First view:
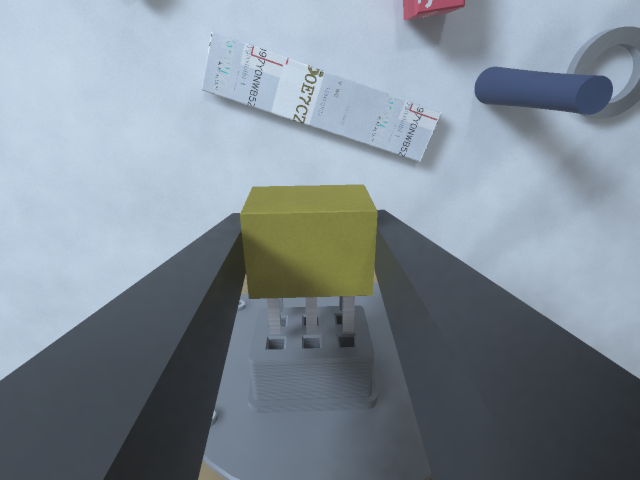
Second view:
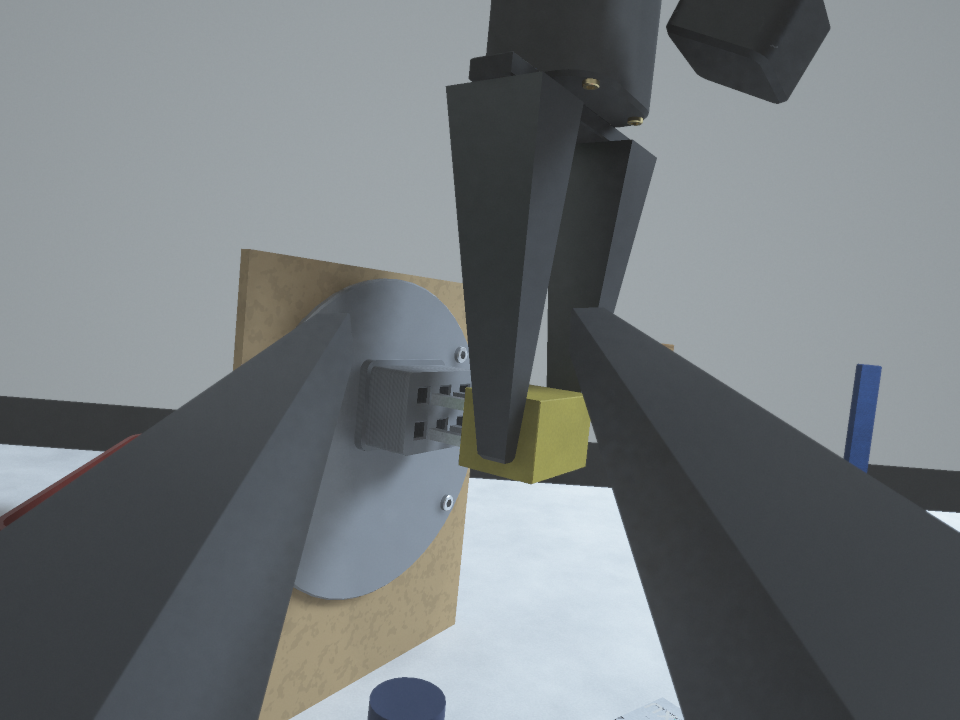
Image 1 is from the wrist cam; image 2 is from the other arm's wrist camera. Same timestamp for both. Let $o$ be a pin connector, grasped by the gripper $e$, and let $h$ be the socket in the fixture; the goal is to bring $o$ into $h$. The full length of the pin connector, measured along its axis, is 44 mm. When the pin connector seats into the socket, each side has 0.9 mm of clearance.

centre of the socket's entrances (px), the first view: (311, 330)
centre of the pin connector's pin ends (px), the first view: (311, 318)
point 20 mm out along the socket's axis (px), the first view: (310, 281)
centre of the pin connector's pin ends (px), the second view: (454, 413)
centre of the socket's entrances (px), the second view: (443, 410)
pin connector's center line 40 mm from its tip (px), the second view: (553, 434)
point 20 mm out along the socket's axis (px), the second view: (489, 420)
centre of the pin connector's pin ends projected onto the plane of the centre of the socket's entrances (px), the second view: (443, 411)
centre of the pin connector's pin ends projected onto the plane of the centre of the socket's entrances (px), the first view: (311, 329)

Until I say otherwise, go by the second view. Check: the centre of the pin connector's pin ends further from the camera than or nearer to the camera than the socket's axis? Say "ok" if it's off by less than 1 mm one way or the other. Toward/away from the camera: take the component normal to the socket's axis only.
ok

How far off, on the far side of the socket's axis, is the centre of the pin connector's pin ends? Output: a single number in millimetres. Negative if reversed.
0

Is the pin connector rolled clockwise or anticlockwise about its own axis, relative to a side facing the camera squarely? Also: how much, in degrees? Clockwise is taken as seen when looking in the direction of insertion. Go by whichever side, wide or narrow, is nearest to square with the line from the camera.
anticlockwise, 11°
